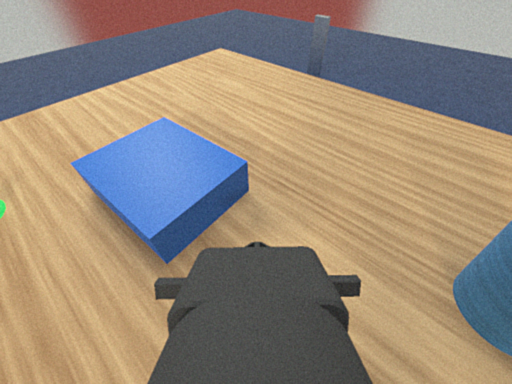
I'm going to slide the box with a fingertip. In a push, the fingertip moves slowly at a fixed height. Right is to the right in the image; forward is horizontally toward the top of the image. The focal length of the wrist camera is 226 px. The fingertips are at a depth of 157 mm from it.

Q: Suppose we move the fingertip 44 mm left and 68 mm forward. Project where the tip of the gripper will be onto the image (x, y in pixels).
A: [208, 176]

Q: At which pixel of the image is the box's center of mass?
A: [165, 177]

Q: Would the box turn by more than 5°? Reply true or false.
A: true

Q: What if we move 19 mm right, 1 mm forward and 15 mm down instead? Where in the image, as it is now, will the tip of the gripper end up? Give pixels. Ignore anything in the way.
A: [282, 252]

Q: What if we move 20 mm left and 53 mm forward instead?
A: [232, 188]

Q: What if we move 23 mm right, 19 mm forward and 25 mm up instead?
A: [290, 200]
